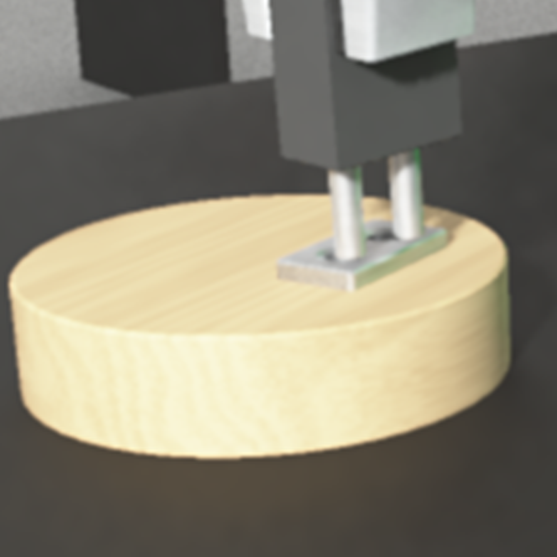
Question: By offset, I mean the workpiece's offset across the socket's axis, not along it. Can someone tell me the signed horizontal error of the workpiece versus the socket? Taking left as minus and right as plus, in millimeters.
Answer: +3 mm
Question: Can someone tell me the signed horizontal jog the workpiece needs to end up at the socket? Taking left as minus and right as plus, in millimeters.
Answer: -3 mm
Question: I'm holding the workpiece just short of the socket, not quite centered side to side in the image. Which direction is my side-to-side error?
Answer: Rightward.
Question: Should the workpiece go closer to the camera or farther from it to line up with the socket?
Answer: Farther
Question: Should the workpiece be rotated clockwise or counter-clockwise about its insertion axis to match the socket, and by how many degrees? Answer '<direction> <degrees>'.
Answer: counter-clockwise 14.0
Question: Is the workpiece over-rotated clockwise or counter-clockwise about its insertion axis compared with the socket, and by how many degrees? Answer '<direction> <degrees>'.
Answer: clockwise 14.0
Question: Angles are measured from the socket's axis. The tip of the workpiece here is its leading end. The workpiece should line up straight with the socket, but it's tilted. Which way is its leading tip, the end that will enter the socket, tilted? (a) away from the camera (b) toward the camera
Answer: a
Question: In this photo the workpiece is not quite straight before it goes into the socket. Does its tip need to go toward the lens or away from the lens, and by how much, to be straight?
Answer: Toward the lens, 2.3°
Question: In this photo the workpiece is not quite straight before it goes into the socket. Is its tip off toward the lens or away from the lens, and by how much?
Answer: Away from the lens, 2.3°
